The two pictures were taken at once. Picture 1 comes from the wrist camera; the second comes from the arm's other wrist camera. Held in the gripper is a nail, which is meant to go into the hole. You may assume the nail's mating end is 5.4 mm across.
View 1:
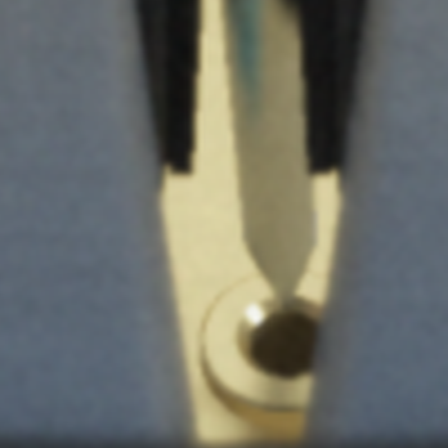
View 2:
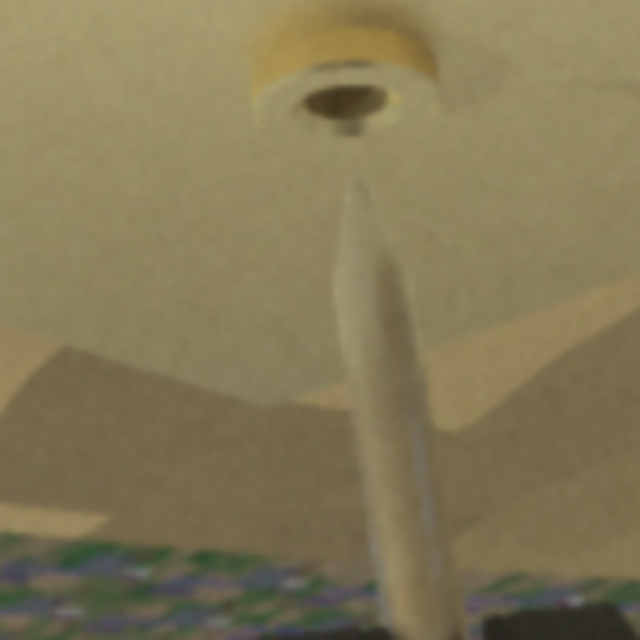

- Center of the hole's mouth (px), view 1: (288, 337)
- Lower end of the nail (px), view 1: (286, 304)
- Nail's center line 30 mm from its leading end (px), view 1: (263, 30)
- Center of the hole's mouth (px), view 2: (347, 111)
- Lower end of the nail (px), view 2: (355, 172)
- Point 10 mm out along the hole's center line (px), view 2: (357, 239)
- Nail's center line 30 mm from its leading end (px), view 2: (420, 594)
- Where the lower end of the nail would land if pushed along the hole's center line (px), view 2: (350, 110)
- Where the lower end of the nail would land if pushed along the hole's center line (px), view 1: (285, 337)
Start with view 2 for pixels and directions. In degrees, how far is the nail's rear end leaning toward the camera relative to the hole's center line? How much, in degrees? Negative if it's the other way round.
-5
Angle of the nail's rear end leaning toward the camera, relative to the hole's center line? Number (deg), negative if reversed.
-5
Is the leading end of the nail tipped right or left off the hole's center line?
Left
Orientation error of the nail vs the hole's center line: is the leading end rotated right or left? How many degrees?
Left, 4°
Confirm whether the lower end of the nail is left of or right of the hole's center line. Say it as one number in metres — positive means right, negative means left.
0.0002
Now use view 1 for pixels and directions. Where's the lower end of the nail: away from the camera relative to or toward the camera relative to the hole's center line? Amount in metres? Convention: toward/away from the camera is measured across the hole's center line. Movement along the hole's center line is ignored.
Toward, 0.0001 m
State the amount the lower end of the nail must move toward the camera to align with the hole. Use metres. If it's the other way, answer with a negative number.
-0.0001
